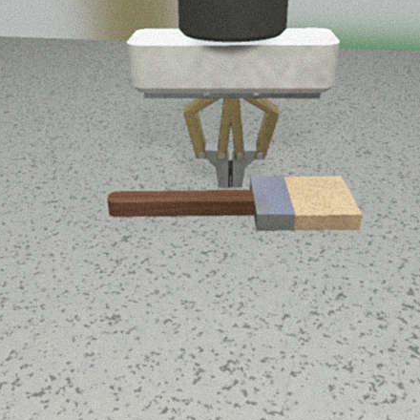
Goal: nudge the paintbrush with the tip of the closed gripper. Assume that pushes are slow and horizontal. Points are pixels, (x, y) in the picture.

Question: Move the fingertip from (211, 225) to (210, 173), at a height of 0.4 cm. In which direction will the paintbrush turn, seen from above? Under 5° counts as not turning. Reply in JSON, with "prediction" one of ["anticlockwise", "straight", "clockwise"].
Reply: {"prediction": "clockwise"}
